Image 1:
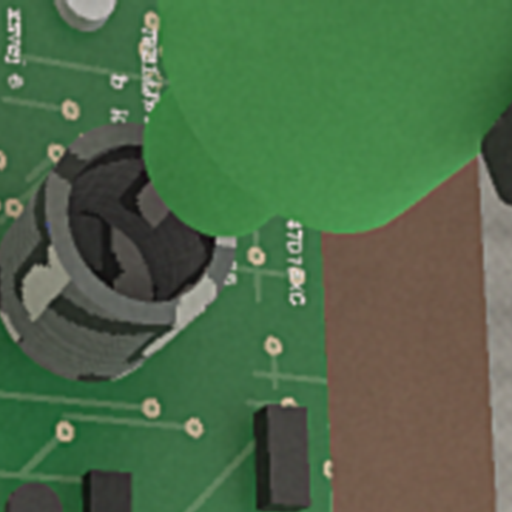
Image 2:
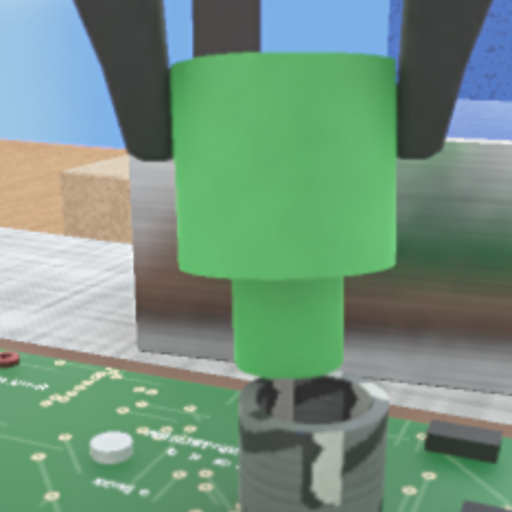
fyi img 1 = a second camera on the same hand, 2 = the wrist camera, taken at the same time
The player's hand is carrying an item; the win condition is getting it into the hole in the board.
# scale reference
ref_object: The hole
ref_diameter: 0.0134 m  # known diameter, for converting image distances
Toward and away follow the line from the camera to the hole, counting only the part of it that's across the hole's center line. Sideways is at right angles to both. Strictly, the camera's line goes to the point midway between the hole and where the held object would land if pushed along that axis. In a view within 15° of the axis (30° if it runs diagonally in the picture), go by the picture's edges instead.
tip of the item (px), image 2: (289,365)
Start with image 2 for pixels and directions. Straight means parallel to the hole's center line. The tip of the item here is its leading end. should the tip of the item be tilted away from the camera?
yes
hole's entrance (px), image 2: (313,398)
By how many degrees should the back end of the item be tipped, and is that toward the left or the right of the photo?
2°, toward the right.
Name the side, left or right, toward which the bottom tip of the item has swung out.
right
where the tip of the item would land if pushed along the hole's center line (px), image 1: (201,173)
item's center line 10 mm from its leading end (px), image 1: (282,92)
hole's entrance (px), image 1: (143,223)
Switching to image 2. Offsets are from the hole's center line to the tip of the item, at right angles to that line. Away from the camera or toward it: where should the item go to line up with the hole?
Toward it
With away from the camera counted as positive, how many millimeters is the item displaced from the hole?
6.9 mm
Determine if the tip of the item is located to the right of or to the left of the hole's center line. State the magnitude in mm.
3.0 mm left
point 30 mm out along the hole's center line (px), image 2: (321,130)
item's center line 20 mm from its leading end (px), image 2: (285,199)
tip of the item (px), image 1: (207,166)
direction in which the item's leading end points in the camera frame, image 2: [0.02, 0.98, 0.19]
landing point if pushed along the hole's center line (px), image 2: (289,373)
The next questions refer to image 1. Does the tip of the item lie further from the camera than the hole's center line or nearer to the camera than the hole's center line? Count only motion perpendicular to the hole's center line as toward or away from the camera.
further
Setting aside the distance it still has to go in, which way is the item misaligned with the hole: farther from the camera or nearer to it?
Farther
